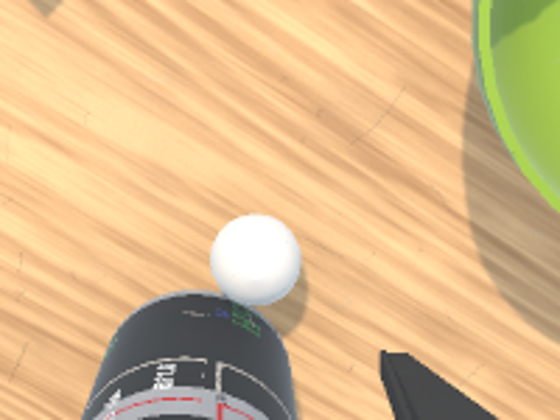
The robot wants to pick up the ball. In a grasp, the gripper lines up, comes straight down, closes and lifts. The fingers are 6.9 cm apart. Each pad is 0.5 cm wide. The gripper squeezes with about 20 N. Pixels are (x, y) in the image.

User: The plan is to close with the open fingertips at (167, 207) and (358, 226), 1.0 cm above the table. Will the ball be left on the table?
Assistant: Yes
